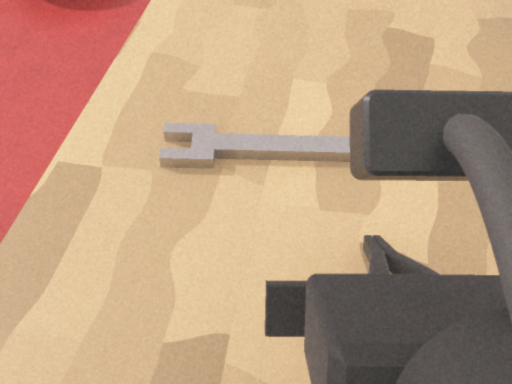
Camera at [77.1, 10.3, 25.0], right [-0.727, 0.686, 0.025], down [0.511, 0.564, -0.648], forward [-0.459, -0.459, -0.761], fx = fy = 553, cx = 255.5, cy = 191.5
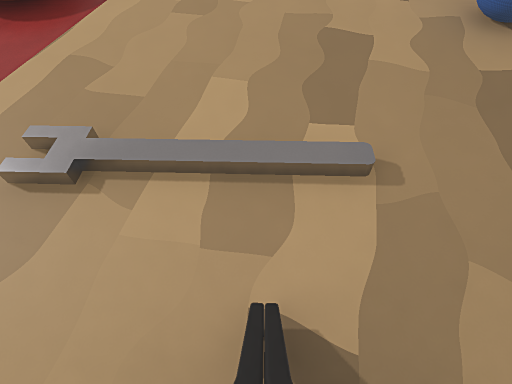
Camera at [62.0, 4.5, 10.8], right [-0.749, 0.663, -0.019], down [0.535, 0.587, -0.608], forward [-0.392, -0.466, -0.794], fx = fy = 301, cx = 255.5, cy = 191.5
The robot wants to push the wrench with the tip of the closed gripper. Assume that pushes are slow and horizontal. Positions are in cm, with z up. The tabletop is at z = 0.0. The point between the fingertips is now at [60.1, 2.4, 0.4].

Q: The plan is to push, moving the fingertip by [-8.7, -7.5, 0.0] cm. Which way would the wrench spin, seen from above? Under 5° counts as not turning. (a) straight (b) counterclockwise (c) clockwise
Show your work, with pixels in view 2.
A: The push goes from [264, 315] to [288, 103].
In view 2, it goes mostly up.
The center of mass is at [174, 155].
The push's line passes right of the center of mass.
Pushing up, right of the center of mass, turns it counterclockwise.
Answer: b
